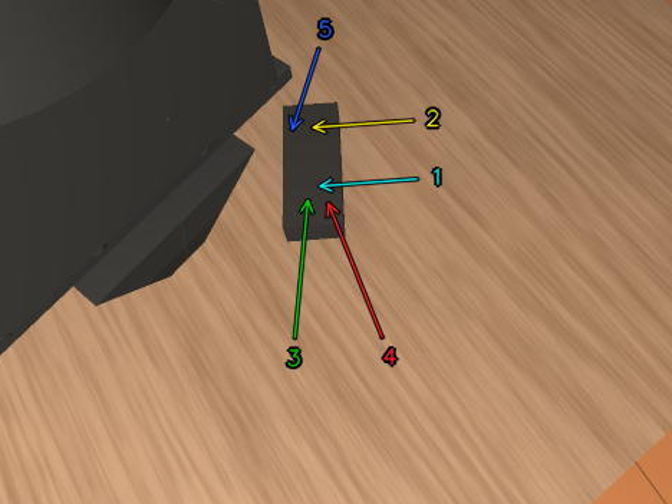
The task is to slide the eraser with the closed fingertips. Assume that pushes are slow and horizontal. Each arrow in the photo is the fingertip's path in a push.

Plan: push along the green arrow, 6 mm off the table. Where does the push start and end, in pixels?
From (294, 338) to (307, 200)

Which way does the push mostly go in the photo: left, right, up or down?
up

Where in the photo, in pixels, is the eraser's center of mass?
(313, 169)

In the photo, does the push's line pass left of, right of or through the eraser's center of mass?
Through it

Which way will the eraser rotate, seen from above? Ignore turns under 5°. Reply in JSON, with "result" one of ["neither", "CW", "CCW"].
{"result": "neither"}
